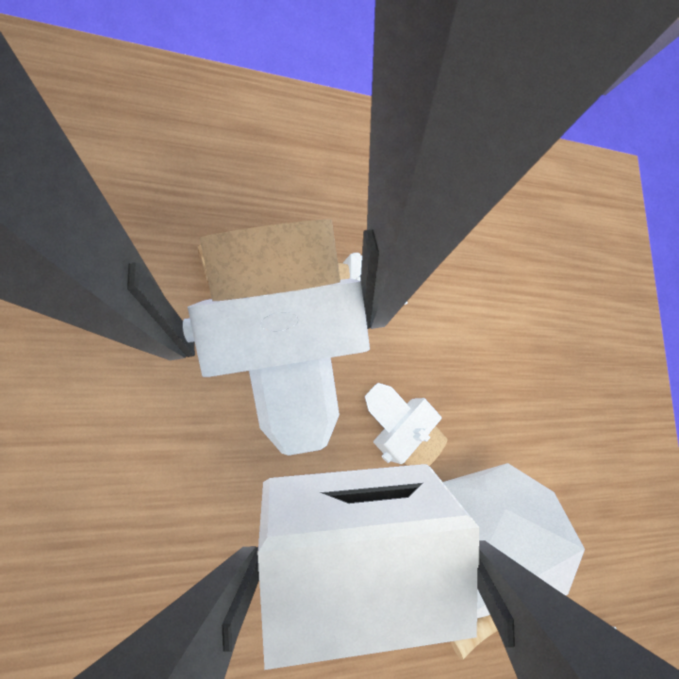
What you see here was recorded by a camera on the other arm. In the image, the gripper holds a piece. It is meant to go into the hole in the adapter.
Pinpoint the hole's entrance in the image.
(375, 493)
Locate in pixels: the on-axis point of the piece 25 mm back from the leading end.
(287, 351)
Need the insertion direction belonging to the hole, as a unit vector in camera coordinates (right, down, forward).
[0.02, 0.99, 0.14]
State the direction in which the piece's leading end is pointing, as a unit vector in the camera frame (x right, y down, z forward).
[0.14, 0.97, 0.19]
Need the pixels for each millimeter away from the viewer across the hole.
2.0
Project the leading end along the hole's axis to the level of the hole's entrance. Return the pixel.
(306, 504)
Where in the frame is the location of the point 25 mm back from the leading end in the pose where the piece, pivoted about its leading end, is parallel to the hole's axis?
(300, 349)
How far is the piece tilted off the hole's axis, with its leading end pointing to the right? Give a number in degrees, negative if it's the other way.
7
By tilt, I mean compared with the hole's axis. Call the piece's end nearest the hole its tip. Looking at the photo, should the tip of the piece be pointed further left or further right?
It should be pointed further left.
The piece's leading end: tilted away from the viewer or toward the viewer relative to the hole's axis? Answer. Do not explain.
away
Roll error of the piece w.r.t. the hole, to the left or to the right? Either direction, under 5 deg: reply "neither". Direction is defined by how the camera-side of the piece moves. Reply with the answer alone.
neither
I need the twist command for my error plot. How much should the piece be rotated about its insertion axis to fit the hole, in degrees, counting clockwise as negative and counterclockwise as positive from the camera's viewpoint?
3°
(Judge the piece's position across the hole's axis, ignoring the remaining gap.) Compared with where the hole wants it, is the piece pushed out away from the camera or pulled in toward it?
Pulled in
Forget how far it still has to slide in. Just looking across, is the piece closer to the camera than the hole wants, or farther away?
closer
